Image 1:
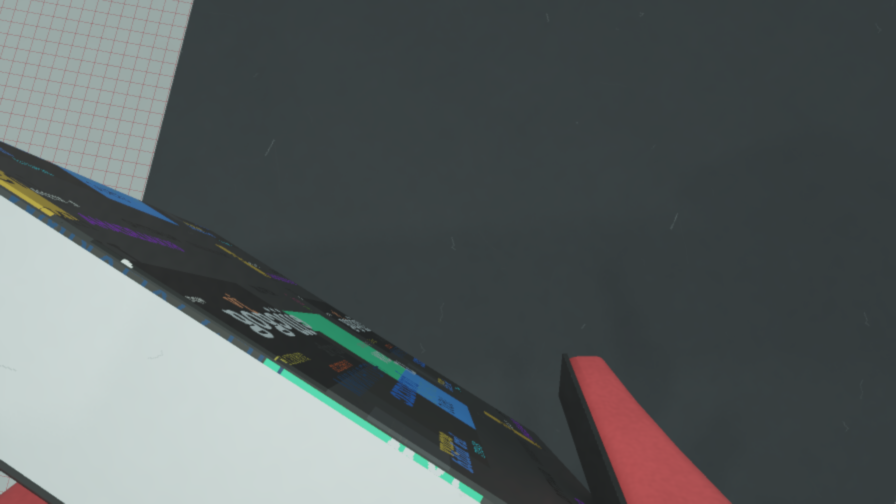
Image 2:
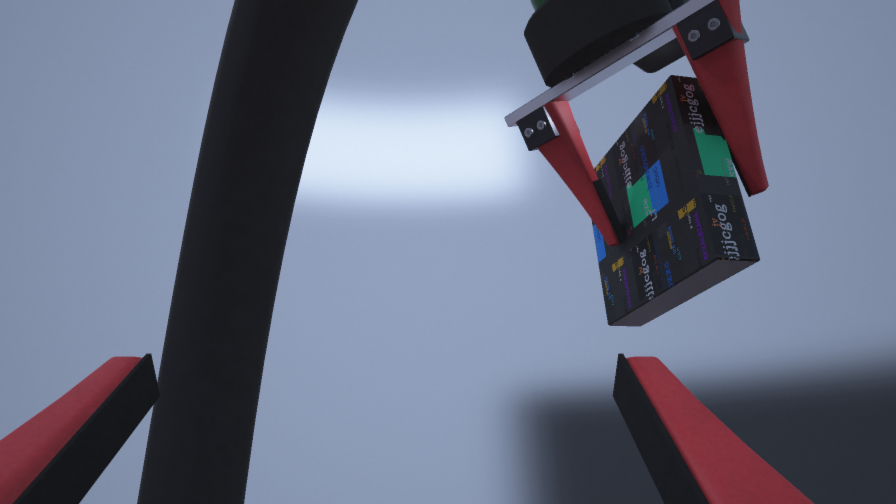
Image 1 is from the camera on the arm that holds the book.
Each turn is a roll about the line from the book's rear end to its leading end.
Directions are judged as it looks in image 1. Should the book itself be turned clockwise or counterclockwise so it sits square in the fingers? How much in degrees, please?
Counterclockwise, 31 degrees
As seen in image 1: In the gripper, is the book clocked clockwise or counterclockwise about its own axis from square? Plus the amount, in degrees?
Clockwise, 31 degrees
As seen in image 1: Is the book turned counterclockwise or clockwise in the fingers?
Clockwise
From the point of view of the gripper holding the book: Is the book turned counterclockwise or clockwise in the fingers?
Clockwise
